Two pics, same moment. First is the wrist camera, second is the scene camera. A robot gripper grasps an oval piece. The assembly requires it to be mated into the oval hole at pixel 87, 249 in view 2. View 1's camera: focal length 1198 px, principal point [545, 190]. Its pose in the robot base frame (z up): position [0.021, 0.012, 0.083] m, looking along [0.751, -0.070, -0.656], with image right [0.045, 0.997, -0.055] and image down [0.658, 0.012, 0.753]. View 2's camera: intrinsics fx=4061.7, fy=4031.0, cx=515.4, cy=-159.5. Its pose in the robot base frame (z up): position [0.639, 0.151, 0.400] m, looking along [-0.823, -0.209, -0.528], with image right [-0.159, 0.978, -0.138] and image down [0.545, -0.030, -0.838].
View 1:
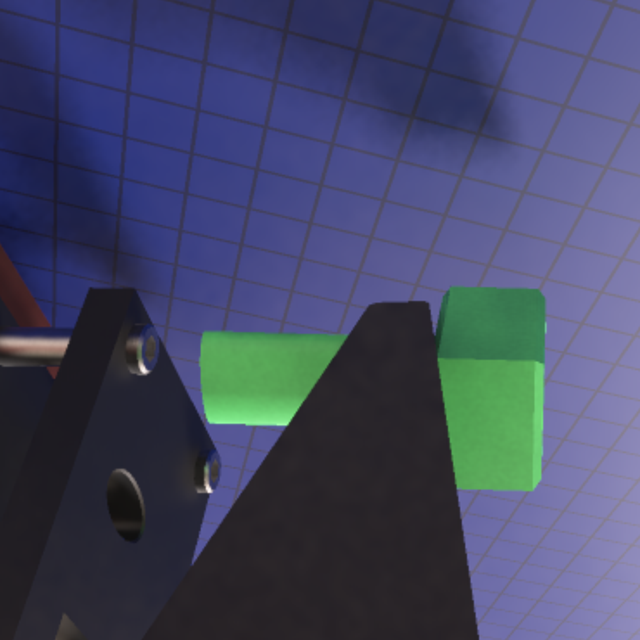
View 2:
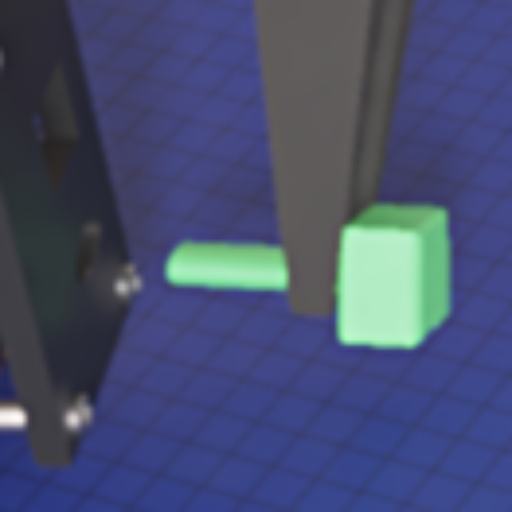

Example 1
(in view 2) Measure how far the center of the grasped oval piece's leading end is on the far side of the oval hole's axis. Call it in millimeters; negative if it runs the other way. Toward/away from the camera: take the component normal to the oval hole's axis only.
16

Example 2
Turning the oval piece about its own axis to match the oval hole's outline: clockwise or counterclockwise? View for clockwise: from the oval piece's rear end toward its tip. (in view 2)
Counterclockwise

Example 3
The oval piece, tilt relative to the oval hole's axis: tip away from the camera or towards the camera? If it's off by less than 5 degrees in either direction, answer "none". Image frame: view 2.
none

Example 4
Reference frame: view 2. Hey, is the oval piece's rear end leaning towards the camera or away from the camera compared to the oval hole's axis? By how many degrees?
Towards, 1 degree

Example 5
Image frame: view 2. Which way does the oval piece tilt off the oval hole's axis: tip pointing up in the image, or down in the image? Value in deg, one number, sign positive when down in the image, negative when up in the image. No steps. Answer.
-3

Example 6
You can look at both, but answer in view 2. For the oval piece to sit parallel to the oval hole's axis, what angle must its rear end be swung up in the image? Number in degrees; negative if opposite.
3
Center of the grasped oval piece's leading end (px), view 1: [208, 377]
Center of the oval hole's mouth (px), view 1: [126, 506]
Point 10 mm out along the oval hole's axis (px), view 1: [204, 508]
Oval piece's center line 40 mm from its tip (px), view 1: [528, 386]
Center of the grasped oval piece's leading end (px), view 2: [182, 262]
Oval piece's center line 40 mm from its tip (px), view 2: [422, 275]
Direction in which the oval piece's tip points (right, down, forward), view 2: [-0.97, -0.03, 0.24]
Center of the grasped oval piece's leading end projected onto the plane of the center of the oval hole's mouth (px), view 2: [119, 263]
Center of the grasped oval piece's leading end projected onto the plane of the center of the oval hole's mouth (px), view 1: [125, 375]

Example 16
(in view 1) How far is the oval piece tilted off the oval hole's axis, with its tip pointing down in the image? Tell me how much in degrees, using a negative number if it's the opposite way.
0
